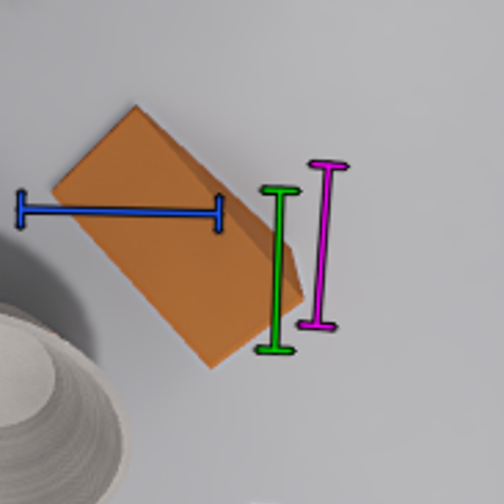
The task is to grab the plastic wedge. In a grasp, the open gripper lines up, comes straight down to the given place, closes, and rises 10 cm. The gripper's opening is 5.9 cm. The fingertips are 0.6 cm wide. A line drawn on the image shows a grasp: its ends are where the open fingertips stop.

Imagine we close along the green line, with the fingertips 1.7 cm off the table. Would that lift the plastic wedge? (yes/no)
no
